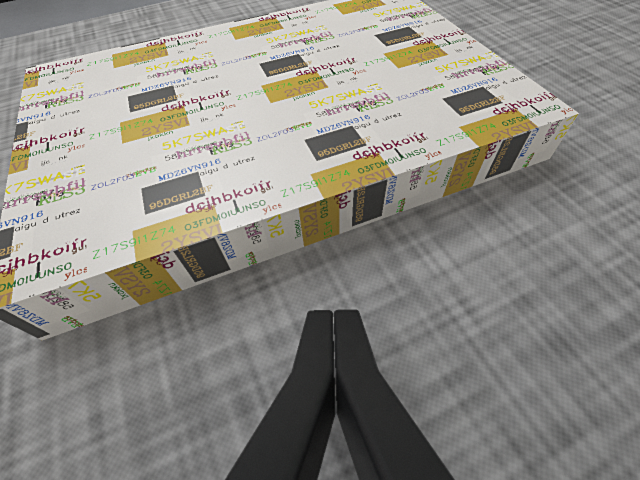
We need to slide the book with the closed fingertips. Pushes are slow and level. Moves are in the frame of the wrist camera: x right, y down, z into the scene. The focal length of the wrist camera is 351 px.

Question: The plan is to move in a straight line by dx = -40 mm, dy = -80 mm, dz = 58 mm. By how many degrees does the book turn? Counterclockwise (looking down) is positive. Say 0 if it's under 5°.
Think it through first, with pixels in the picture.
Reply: The push goes from (333, 330) to (241, 123).
In the picture, it goes mostly up.
The center of mass is at (272, 110). Projected to the push's height, it's at (271, 103).
The push's line passes left of the center of mass.
Pushing up, left of the center of mass, turns it clockwise.
Answer: -16
